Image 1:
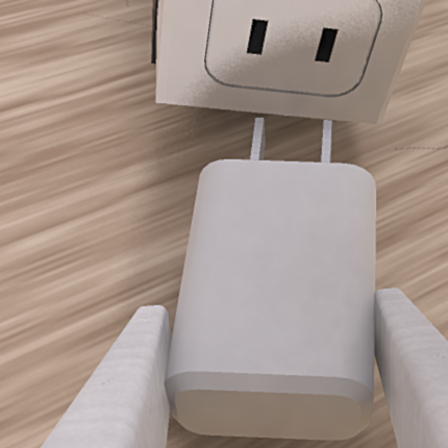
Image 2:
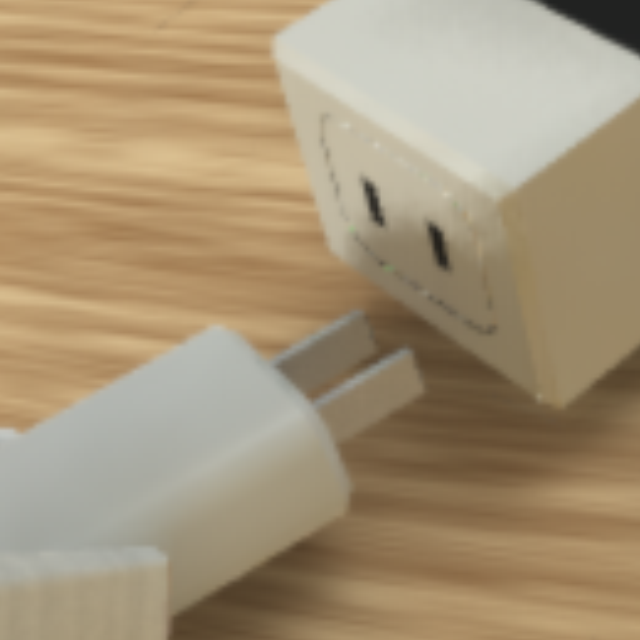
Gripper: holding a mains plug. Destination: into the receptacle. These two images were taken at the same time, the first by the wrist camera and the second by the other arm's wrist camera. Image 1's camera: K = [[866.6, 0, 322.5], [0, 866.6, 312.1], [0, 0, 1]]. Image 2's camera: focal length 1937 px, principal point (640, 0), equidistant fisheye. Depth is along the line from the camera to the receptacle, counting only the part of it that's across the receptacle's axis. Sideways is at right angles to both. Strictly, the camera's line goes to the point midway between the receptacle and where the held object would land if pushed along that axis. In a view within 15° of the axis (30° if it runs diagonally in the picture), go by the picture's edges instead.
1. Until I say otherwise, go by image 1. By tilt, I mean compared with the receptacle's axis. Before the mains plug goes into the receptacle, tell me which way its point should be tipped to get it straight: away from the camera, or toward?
Toward
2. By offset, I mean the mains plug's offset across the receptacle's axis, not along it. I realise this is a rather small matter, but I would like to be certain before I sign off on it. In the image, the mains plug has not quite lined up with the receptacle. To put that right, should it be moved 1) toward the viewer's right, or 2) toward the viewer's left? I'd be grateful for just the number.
1
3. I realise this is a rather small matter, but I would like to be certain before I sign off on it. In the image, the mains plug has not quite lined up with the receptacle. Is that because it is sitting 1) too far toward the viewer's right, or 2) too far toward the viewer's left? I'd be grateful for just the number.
2
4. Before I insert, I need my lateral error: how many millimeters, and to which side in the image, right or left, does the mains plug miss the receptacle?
1.4 mm, left
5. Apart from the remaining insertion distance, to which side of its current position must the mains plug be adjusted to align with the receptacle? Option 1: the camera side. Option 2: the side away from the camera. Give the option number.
1
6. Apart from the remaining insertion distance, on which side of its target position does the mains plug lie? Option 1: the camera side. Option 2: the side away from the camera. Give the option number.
2
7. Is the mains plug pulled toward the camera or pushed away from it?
pushed
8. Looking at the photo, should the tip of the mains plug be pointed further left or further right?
It should be pointed further left.
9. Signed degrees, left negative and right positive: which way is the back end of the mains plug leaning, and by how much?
-8°
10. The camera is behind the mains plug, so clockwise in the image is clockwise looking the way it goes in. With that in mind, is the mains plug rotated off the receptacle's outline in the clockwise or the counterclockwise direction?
It's rotated off in the counterclockwise direction.
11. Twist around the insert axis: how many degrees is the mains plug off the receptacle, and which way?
12°, counterclockwise
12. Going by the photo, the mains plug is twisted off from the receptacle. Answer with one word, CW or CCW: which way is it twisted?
CCW
